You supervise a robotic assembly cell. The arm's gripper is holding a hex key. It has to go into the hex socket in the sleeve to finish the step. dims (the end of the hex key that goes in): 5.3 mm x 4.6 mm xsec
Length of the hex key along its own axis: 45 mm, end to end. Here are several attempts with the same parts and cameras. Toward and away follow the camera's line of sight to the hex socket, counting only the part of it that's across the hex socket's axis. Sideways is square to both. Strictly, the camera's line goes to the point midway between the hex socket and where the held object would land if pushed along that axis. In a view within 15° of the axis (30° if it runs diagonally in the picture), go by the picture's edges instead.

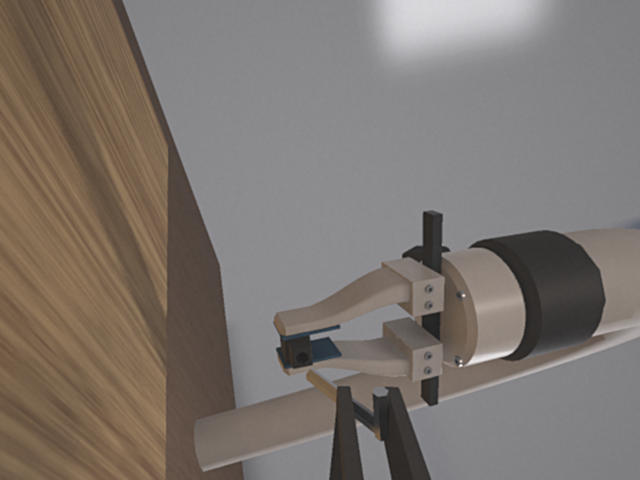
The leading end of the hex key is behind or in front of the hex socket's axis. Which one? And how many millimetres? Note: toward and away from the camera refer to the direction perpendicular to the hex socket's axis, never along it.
1 mm behind
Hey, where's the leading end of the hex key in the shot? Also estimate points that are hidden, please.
(310, 374)
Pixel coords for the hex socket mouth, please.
(302, 358)
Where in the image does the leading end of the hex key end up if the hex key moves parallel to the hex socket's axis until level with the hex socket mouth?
(303, 360)

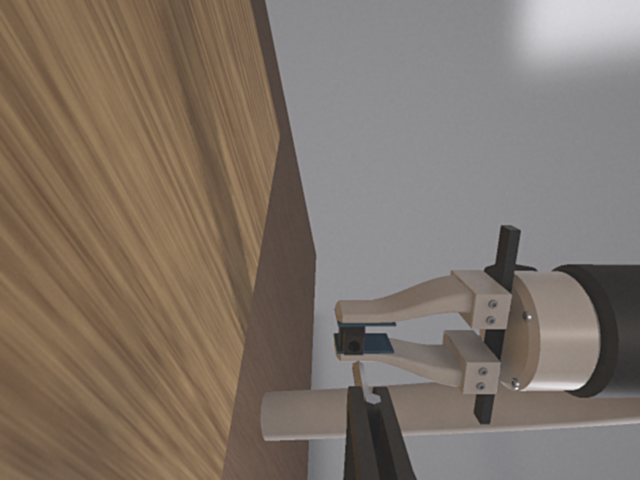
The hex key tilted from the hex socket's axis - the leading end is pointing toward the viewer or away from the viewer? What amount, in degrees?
0 deg
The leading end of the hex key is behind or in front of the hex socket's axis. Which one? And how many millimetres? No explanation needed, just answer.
0 mm
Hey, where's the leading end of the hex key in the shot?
(357, 365)
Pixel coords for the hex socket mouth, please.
(354, 346)
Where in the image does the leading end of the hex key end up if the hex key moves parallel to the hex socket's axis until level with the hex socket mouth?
(354, 346)

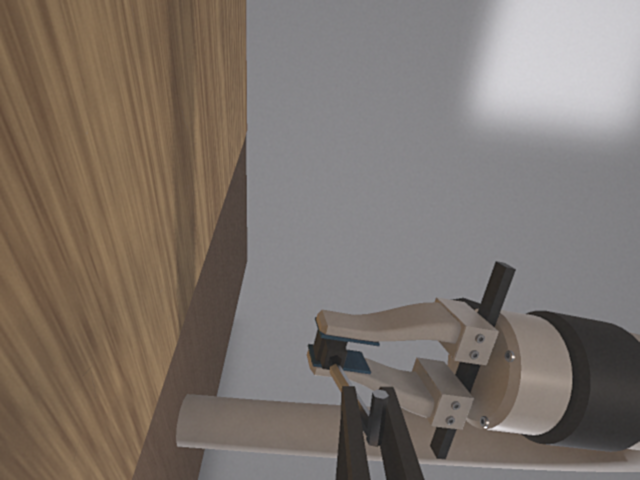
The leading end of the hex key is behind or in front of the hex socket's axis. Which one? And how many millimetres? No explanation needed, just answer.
1 mm behind
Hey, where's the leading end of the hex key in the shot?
(334, 369)
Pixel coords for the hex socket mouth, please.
(335, 361)
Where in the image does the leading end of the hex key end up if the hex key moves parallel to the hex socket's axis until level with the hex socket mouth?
(333, 364)

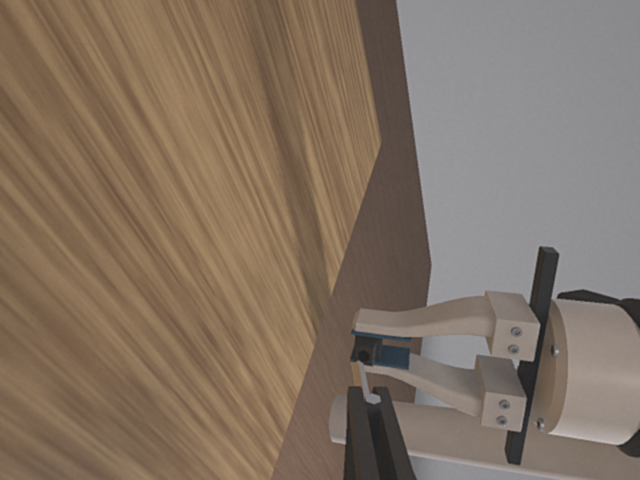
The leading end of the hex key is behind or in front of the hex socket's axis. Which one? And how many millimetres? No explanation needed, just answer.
3 mm in front
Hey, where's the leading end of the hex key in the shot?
(357, 365)
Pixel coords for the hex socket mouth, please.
(363, 356)
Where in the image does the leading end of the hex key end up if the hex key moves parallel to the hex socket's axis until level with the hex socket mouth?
(363, 349)

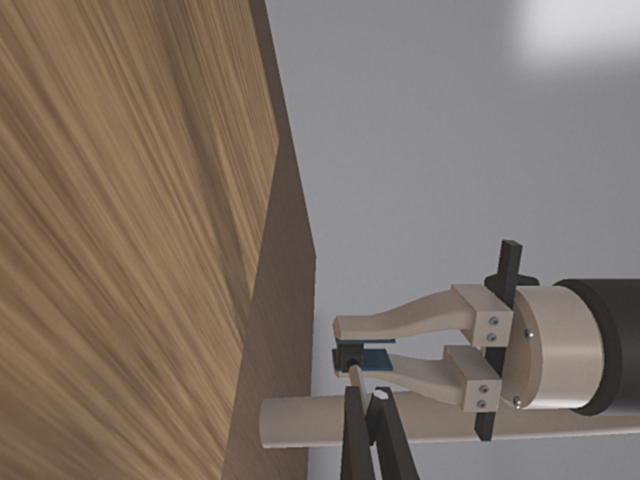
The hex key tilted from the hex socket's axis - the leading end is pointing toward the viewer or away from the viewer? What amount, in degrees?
4 deg away
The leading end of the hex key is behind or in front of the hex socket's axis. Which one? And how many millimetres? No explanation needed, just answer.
4 mm in front
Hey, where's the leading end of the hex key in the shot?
(354, 370)
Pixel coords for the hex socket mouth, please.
(352, 364)
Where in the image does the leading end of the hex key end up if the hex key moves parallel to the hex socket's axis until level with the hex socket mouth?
(352, 356)
